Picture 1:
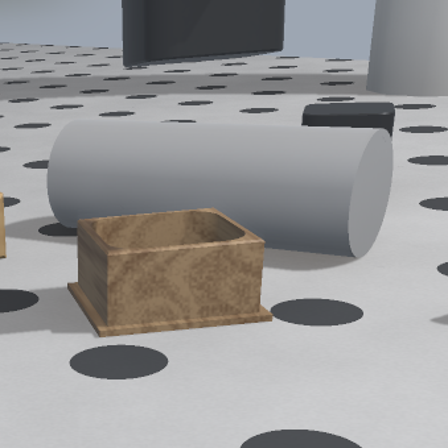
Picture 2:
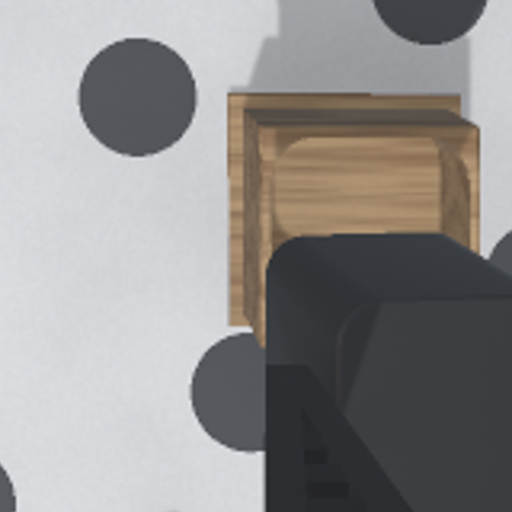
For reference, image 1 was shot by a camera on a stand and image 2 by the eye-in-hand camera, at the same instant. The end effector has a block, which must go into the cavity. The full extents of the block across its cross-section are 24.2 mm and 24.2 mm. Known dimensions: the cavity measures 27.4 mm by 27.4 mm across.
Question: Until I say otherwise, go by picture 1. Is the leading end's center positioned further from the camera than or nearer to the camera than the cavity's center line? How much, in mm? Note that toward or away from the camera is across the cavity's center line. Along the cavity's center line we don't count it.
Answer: 7.7 mm nearer
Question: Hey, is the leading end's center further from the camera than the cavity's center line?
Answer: no
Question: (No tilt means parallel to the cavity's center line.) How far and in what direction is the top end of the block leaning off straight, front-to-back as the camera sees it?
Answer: 6° away from the camera
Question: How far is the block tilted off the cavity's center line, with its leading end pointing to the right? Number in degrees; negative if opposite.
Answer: +2
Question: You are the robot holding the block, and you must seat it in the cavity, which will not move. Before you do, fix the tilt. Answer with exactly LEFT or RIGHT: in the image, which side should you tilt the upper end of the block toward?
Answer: RIGHT
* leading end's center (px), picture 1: [199, 59]
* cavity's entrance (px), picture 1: [165, 228]
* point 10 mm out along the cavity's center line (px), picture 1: [166, 177]
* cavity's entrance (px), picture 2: [370, 237]
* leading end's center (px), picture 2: [367, 338]
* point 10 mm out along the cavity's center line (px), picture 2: [391, 258]
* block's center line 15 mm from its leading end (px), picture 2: [421, 388]
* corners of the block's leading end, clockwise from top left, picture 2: [263, 235], [467, 229], [468, 440], [264, 450]
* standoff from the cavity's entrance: 31.6 mm
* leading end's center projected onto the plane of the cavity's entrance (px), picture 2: [306, 258]
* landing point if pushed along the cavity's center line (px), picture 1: [192, 237]
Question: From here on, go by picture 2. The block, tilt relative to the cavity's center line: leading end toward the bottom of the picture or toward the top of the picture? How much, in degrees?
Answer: 0°
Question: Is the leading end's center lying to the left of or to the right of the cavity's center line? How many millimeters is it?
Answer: 8.9 mm left
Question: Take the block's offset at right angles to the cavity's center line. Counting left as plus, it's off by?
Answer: 8.9 mm
